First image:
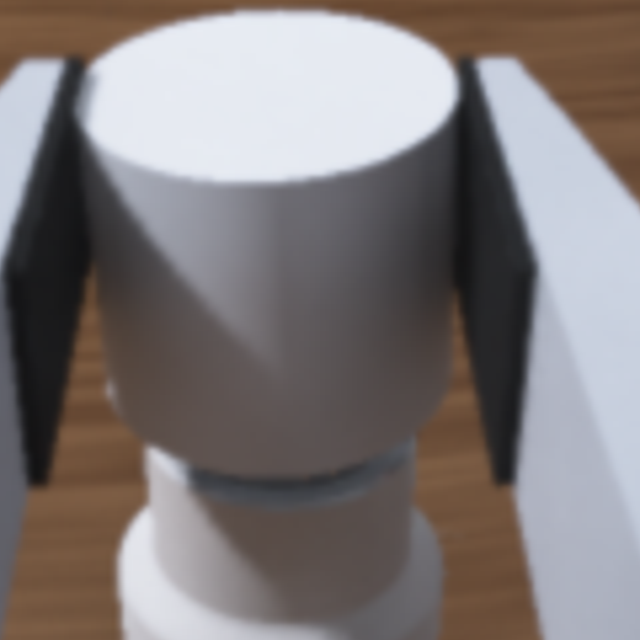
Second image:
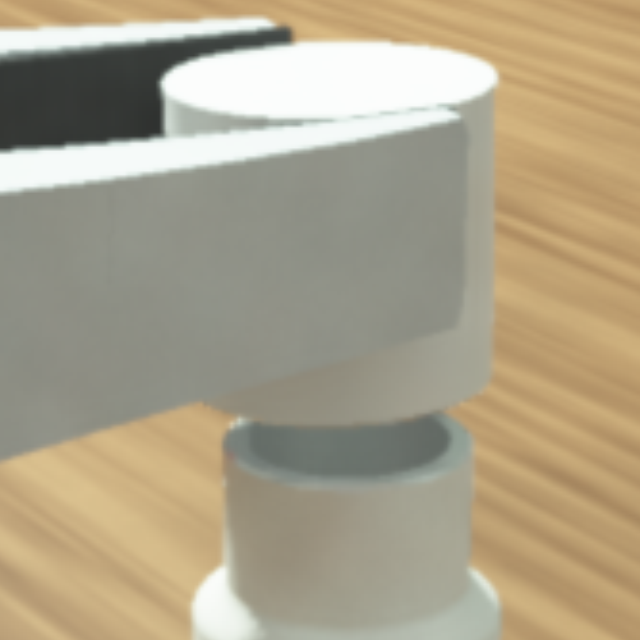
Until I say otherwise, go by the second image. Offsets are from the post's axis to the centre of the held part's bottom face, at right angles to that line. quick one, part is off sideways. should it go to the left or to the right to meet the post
to the right
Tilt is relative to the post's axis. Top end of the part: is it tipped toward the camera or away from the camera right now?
away
